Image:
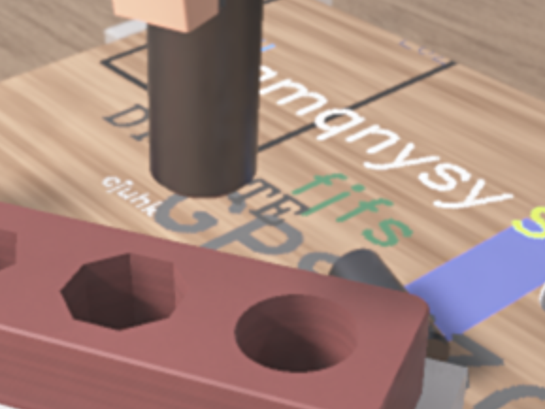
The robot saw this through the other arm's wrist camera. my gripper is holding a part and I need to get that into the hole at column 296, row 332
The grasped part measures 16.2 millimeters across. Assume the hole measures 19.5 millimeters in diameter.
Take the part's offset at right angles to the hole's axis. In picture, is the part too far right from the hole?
No
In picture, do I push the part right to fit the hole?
Yes
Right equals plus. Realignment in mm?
13.9 mm
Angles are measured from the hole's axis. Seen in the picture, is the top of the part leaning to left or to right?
right
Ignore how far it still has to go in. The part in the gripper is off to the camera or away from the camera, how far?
Away from the camera, 9.5 mm.
